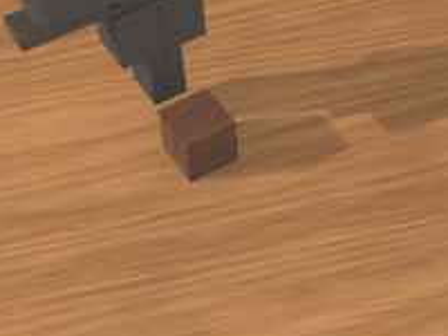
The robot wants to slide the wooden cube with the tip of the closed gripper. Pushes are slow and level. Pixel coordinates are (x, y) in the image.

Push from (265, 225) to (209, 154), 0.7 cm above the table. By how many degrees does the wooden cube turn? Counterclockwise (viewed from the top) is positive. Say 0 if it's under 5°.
0

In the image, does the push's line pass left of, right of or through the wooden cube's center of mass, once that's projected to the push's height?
Through it

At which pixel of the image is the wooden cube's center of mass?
(198, 135)
